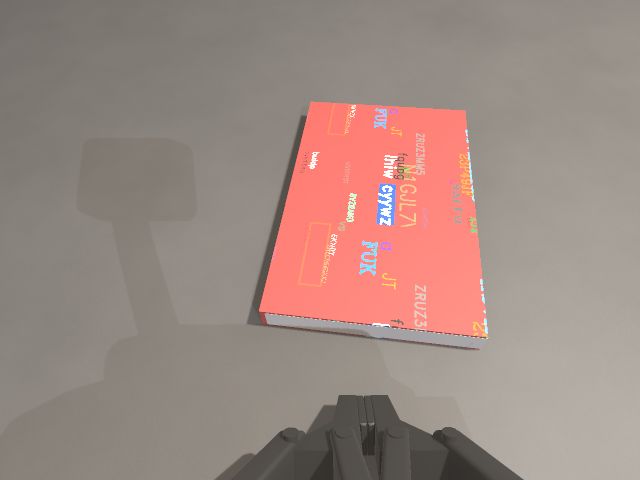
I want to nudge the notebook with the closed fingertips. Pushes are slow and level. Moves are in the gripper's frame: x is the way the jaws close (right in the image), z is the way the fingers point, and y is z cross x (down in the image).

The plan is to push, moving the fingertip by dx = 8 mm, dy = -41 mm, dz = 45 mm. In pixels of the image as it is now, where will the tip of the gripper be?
(373, 260)

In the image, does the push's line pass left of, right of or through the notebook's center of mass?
Through it

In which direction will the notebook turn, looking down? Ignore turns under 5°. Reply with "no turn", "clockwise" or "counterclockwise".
no turn
